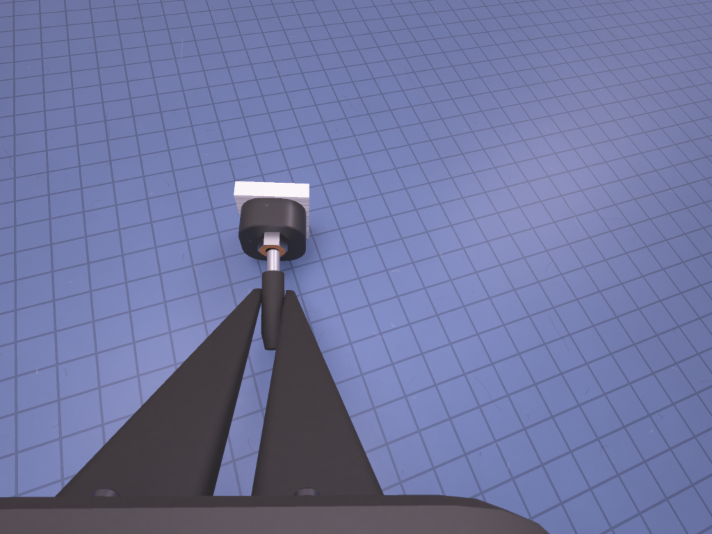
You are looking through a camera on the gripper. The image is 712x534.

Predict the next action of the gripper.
Tilt the grasped connector's back end 3° left and 5° towards the camera, pivoting on its tip. Shift the grasped connector 1 mm away from the camera. Then slide it straight in.

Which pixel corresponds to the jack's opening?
(272, 251)

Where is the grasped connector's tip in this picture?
(273, 250)

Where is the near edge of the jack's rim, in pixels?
(272, 247)

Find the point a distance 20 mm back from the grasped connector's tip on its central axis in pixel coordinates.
(273, 294)

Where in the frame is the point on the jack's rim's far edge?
(272, 254)

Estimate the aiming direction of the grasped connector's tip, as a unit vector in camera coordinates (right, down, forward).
[-0.07, -0.94, 0.35]

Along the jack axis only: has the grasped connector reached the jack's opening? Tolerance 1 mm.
yes

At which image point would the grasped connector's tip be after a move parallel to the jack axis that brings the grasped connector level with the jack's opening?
(273, 249)
